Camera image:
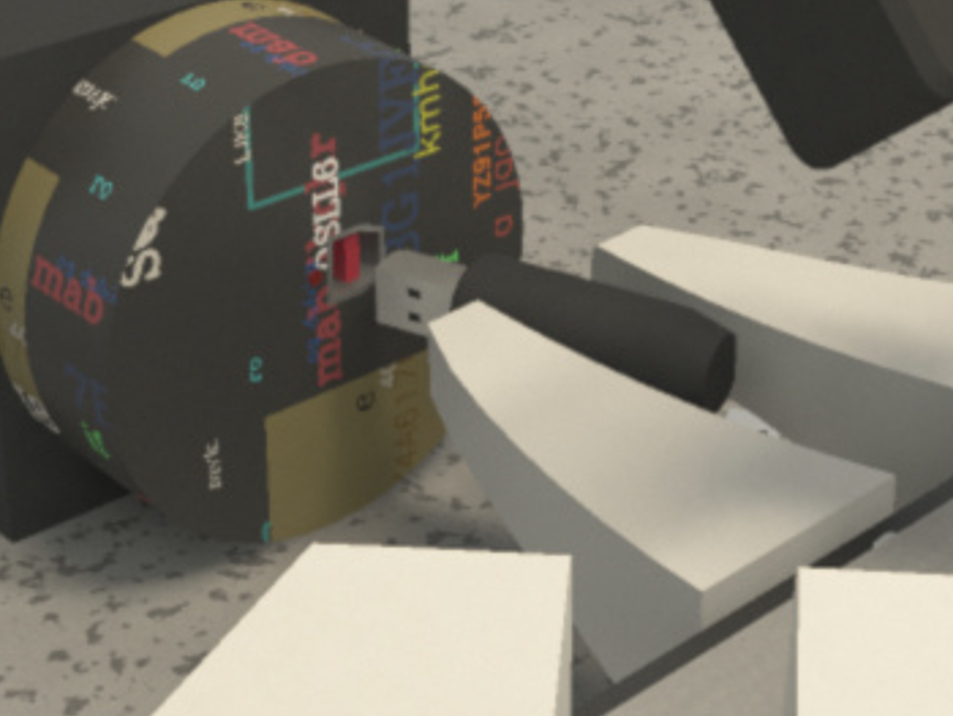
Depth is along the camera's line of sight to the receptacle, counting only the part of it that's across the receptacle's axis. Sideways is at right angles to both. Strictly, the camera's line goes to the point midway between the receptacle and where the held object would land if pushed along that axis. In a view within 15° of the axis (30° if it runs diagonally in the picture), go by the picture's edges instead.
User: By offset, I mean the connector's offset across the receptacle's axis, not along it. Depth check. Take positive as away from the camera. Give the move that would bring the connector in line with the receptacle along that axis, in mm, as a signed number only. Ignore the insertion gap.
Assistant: -1

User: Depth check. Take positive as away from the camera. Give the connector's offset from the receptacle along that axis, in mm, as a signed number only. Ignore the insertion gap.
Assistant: +1

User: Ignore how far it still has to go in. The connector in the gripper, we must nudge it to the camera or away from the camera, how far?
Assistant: To the camera, 1 mm.

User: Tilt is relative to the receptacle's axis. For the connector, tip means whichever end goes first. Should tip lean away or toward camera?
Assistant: away

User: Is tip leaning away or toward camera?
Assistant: toward

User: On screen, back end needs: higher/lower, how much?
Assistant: Lower, 12.6°

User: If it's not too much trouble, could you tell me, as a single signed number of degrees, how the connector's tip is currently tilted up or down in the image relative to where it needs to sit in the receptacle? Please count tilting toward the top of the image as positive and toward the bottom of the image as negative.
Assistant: -12.6°

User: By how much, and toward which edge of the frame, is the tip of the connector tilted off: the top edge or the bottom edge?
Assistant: 12.6° toward the bottom edge
